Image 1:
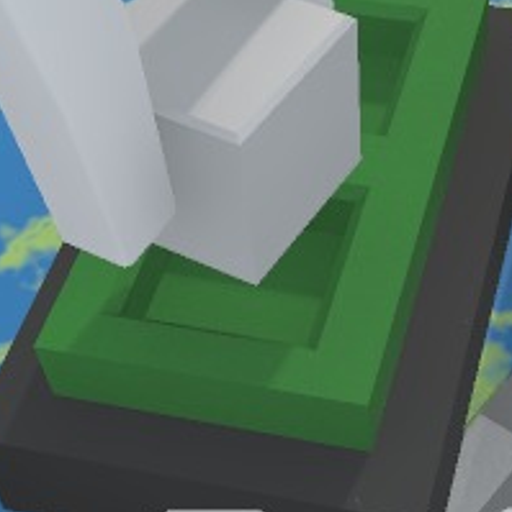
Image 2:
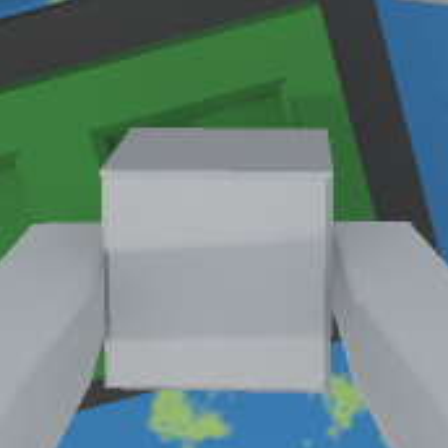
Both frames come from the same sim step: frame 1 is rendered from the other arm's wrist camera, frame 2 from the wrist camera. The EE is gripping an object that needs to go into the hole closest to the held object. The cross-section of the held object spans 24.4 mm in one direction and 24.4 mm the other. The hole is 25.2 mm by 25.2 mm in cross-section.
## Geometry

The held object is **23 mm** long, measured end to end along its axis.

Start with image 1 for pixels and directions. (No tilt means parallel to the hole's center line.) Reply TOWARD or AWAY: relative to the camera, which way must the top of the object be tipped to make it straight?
TOWARD
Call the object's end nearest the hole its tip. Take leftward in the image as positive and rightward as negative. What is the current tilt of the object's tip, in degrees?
2°
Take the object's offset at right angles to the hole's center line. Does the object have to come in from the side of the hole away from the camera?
No
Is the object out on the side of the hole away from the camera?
No
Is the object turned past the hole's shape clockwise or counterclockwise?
clockwise
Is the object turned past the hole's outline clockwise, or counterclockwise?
clockwise
